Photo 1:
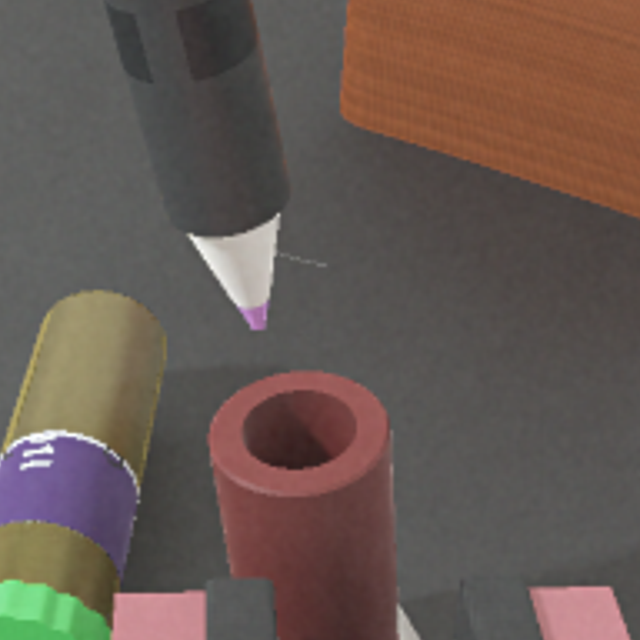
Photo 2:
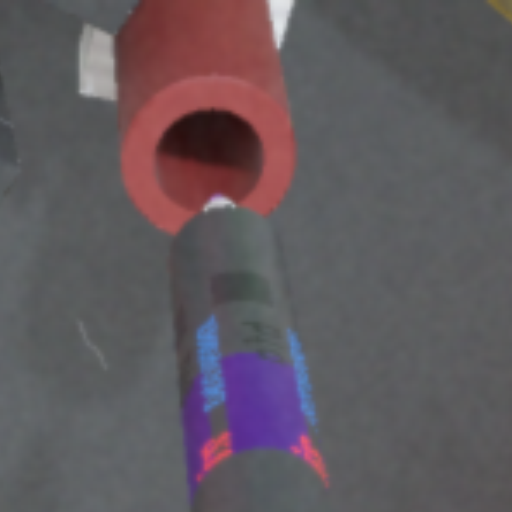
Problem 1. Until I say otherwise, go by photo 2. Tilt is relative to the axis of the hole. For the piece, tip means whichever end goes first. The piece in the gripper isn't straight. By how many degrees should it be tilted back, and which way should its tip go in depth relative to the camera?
6°, tip toward the camera
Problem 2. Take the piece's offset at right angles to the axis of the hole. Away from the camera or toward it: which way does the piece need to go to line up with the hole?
away
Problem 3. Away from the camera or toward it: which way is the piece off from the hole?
toward
